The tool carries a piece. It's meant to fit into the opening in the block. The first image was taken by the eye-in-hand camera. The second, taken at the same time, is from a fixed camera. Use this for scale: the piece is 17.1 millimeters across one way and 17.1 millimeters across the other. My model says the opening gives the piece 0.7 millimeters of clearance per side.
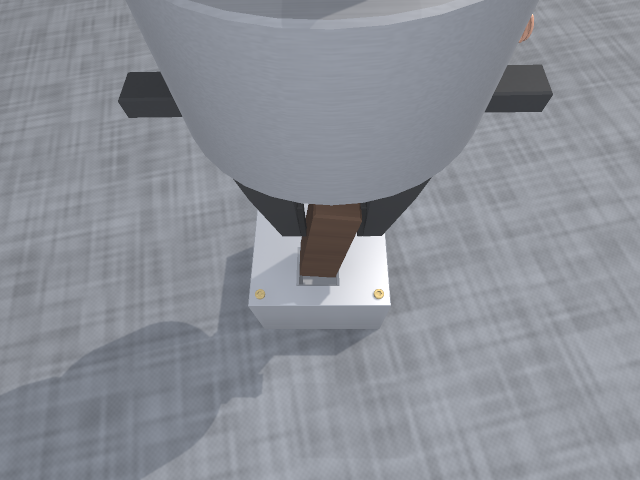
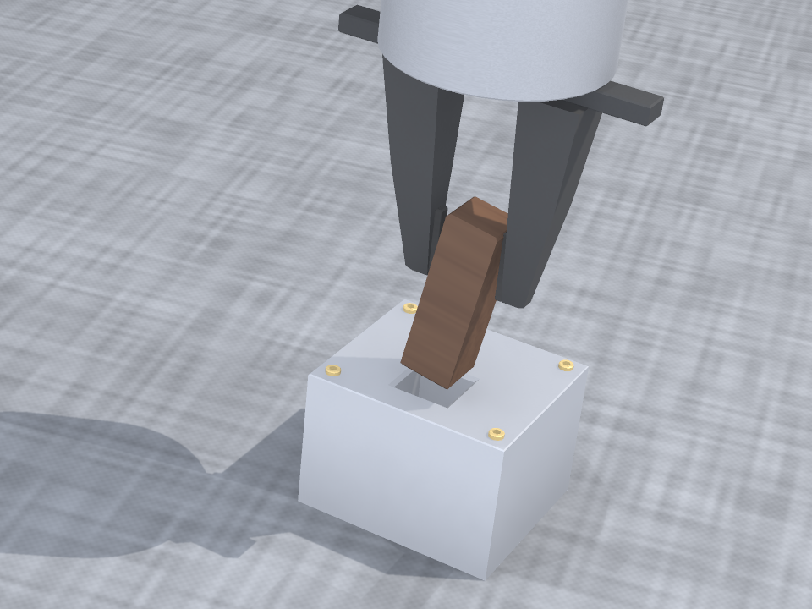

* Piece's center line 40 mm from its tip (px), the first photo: (330, 219)
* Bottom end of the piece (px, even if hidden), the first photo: (317, 260)
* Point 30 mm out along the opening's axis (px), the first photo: (315, 239)
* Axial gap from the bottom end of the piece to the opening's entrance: 5 mm
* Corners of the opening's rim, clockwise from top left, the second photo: (393, 384), (422, 359), (474, 379), (446, 405)
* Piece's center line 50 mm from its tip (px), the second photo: (480, 231)
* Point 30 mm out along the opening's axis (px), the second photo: (444, 297)

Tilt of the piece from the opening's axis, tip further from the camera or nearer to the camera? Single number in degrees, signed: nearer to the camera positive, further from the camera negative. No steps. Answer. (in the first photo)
0

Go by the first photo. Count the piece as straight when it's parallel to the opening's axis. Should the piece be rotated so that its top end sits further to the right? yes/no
no

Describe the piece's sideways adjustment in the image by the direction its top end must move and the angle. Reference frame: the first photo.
Left, 10°
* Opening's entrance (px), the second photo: (434, 381)
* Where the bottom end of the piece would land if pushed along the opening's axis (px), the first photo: (317, 264)
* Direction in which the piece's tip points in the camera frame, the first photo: [-0.14, 0.46, 0.88]
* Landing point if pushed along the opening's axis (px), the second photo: (434, 381)
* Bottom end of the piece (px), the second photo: (436, 366)
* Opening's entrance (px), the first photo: (317, 265)

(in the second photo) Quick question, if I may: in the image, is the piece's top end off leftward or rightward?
It is off 9° rightward.

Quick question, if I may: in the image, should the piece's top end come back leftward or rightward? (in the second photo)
It should come back 9° leftward.
